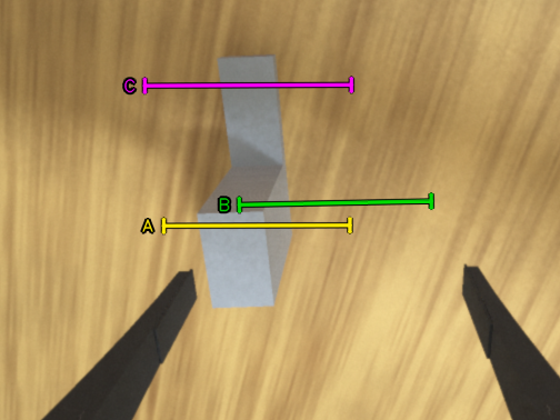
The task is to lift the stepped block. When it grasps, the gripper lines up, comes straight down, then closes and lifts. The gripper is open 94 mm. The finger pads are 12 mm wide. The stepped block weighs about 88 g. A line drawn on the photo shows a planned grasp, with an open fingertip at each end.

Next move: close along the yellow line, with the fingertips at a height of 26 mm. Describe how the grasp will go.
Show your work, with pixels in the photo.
Open fingertips: (163, 225) and (349, 225)
Way in: clear.
The fingers overlap it by 45 mm from their tips.
Width at the pads: 26 mm
Once gripped, the pads press on it head-on.
Weight: about 88 g
Center of mass: (252, 209), 11 mm horizontally from the middle of where it's gripped
The pads can hold that.
Answer: It's held firmly, and lifts cleanly.
